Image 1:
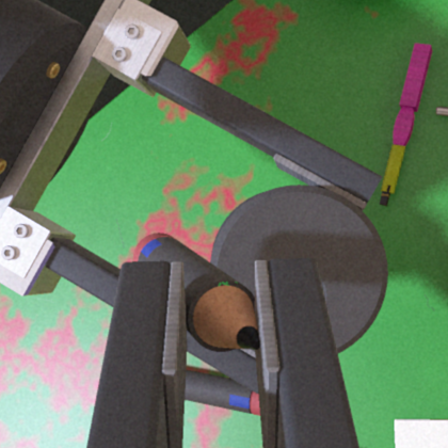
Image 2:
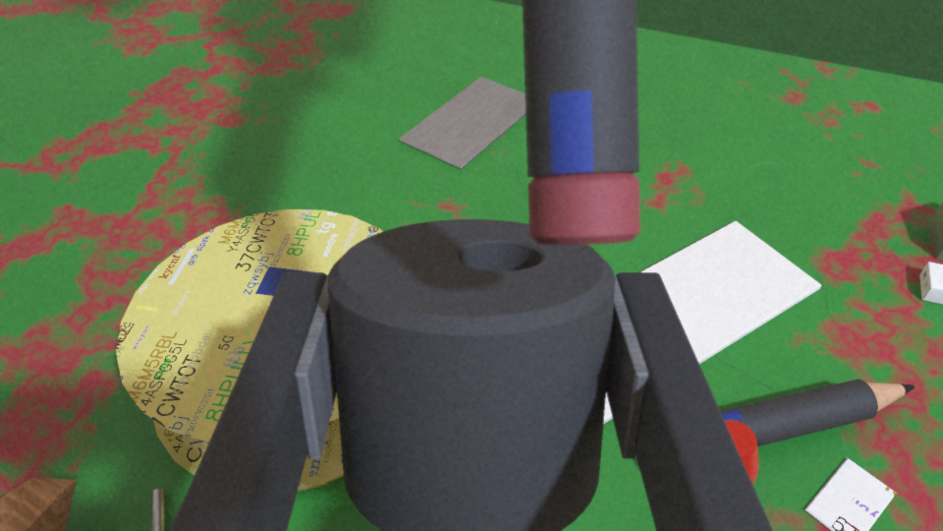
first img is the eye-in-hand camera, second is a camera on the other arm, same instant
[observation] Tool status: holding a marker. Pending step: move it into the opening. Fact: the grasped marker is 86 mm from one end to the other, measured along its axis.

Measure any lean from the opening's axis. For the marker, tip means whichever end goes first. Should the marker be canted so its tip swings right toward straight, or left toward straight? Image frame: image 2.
Left

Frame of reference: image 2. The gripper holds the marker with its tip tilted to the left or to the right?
The tip is tilted to the right.

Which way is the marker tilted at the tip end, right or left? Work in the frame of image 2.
Right

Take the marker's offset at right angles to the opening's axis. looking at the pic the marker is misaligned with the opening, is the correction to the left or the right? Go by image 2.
to the left

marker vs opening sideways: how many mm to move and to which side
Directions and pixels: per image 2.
13 mm, left

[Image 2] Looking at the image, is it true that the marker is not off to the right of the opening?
No

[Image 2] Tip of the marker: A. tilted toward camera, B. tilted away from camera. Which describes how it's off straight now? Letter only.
A

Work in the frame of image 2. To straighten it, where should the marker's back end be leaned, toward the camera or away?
It should be leaned toward the camera.

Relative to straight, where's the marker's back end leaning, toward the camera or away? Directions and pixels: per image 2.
It's leaning away from the camera.

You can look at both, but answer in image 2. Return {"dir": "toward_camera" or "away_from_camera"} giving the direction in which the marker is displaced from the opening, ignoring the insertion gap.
{"dir": "toward_camera"}

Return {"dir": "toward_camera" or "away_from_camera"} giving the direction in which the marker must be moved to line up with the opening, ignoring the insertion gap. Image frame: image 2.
{"dir": "away_from_camera"}

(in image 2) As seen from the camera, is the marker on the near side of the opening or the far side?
near
